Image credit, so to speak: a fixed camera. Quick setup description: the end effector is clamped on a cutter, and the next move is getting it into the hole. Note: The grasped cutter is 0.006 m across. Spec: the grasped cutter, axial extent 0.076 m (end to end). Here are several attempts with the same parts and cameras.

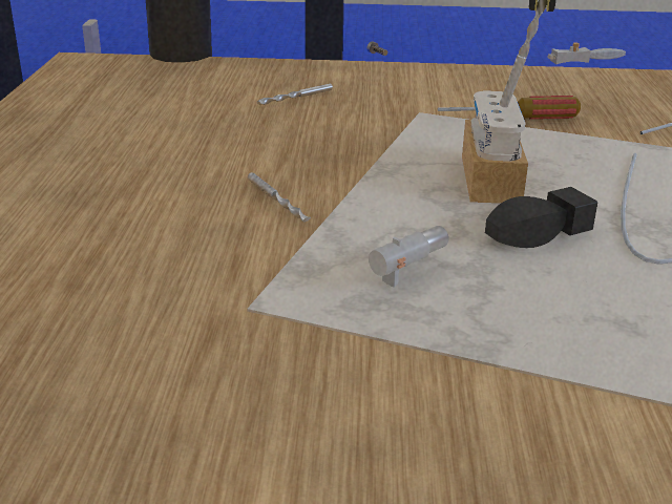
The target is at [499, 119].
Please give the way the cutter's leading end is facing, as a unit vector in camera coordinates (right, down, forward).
[-0.25, 0.82, 0.51]

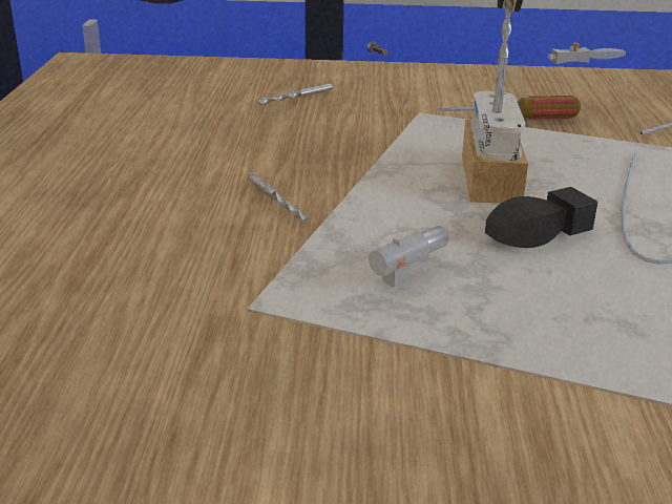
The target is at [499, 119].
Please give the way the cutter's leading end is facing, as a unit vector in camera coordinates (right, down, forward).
[-0.06, 0.96, 0.27]

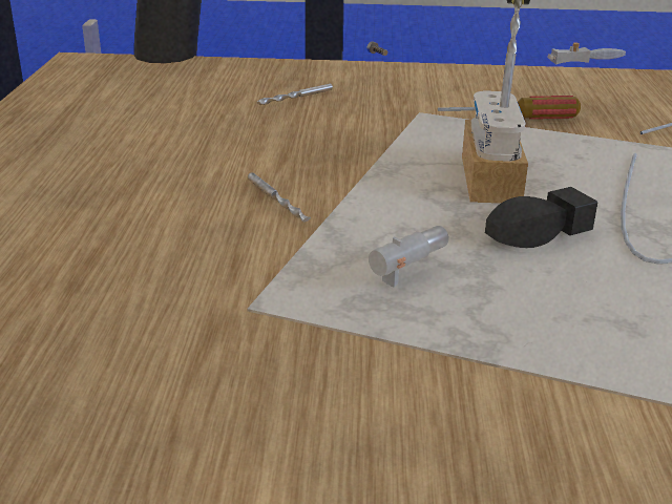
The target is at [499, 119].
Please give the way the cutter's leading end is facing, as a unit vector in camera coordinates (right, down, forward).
[-0.10, 0.98, 0.20]

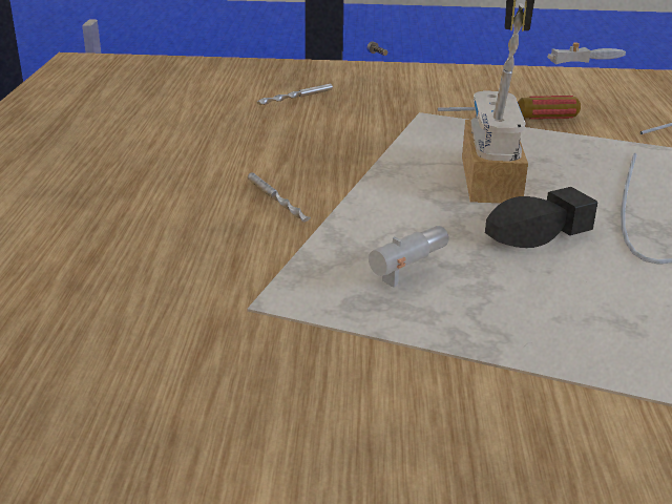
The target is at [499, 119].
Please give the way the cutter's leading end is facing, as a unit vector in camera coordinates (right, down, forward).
[-0.05, 0.74, 0.67]

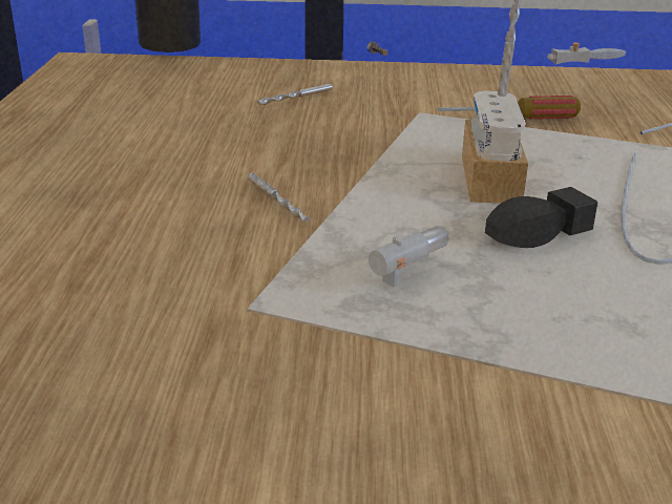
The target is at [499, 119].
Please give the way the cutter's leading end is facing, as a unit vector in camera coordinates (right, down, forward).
[-0.06, 0.90, 0.43]

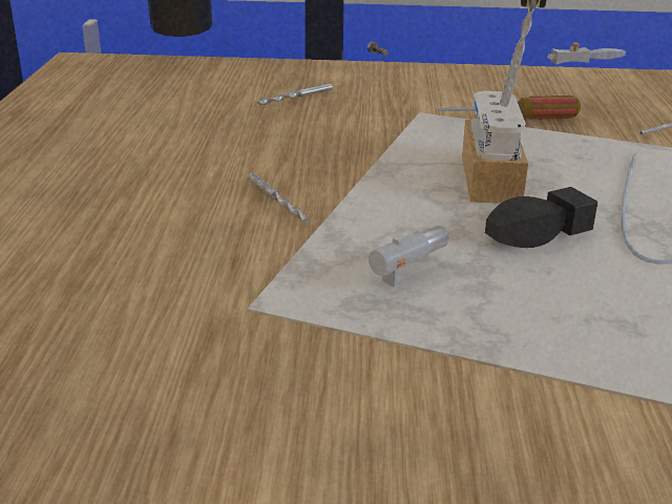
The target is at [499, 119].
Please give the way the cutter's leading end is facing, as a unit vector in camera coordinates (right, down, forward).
[-0.19, 0.89, 0.42]

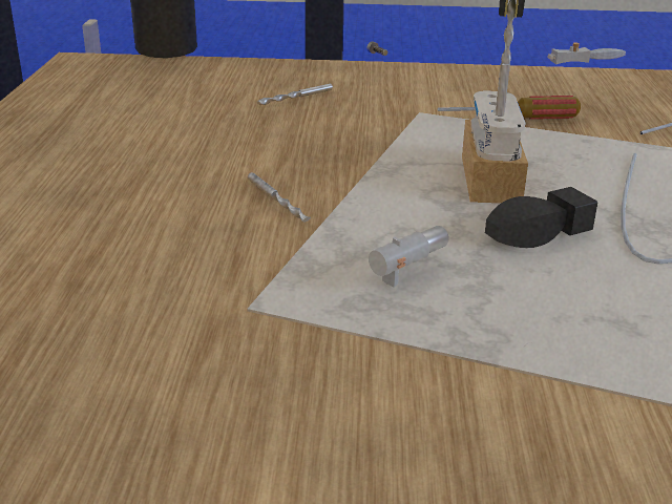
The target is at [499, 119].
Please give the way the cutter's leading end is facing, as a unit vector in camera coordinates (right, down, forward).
[-0.02, 0.88, 0.48]

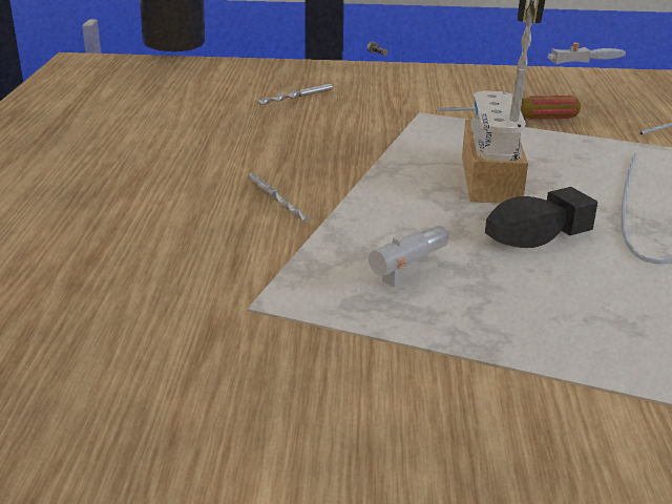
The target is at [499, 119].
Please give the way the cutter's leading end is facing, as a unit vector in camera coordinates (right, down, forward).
[-0.04, 0.87, 0.48]
